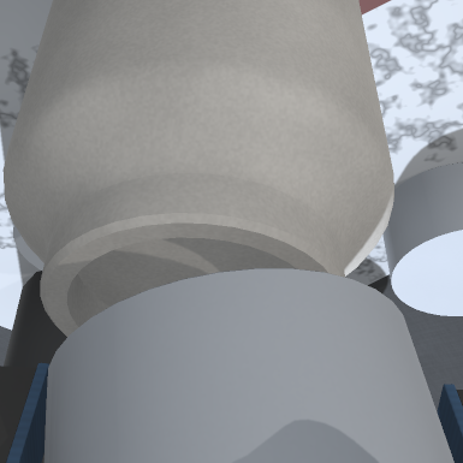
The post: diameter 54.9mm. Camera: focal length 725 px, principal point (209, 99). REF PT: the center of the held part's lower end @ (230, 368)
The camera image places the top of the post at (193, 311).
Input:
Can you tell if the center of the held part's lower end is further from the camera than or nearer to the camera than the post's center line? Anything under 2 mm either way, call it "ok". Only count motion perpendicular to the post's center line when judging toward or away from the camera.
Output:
ok
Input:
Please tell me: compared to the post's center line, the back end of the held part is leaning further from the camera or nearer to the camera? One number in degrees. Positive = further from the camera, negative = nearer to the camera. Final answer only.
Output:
0
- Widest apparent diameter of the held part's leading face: 363 px
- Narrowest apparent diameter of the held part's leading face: 167 px
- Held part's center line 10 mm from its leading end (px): (239, 428)
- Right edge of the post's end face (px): (340, 315)
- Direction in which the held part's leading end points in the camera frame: [-0.12, -0.69, 0.72]
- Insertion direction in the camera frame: [0.03, -0.70, 0.72]
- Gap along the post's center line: 10.1 mm
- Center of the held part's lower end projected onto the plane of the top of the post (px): (230, 314)
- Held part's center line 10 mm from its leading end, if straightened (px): (230, 429)
